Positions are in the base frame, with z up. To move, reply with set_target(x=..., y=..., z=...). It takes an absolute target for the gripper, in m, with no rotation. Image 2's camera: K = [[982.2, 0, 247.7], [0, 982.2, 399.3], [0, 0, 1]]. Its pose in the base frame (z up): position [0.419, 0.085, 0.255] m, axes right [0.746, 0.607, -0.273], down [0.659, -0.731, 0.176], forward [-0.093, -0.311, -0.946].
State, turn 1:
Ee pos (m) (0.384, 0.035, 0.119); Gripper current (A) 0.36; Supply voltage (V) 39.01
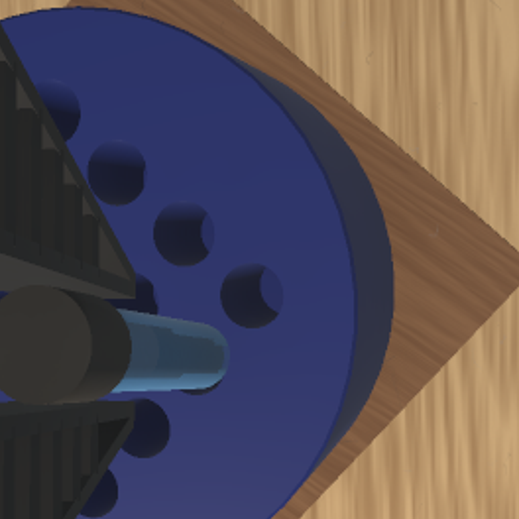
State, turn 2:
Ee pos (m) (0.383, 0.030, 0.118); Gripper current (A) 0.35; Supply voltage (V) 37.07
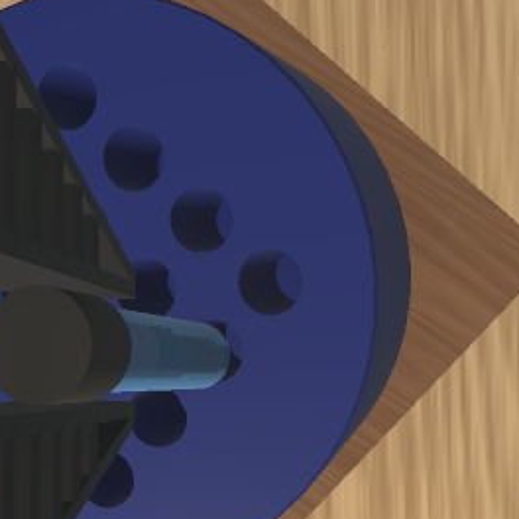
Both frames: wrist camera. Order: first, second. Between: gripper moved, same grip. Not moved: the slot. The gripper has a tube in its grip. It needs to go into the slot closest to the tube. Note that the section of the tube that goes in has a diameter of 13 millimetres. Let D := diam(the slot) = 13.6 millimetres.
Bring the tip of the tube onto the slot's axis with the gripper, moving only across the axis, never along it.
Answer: set_target(x=0.383, y=0.029, z=0.118)

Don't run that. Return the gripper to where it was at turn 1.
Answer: set_target(x=0.384, y=0.035, z=0.119)

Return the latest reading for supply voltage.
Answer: 37.07 V
